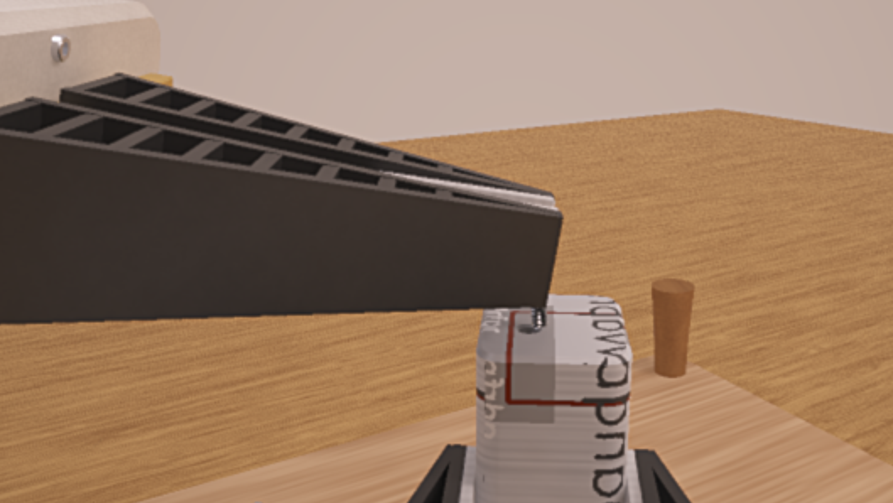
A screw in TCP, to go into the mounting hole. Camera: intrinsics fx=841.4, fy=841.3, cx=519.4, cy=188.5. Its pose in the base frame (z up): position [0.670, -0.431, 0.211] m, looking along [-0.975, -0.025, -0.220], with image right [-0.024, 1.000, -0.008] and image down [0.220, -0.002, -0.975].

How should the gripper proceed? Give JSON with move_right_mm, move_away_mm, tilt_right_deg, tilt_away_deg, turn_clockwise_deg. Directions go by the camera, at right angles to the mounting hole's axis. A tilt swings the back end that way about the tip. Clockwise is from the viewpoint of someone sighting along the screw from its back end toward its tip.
{"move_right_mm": -2.1, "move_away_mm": -1.0, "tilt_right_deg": 5, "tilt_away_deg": 0, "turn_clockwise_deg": 0}
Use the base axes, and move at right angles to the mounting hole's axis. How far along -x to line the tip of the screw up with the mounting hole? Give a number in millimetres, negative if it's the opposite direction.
-1.0
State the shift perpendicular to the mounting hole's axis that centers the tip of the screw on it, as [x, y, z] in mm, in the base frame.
[1.0, -2.1, 0.0]
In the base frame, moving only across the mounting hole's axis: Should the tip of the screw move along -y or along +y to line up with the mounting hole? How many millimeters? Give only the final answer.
-y, 2.1 mm
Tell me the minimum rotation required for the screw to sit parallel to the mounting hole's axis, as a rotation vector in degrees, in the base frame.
[-5, 0, 0]
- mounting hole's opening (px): (528, 328)
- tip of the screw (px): (539, 325)
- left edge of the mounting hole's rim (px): (518, 328)
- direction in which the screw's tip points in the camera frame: [0.08, 0.97, 0.22]
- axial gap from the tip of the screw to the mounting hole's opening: 0.2 mm
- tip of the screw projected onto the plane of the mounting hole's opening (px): (539, 326)
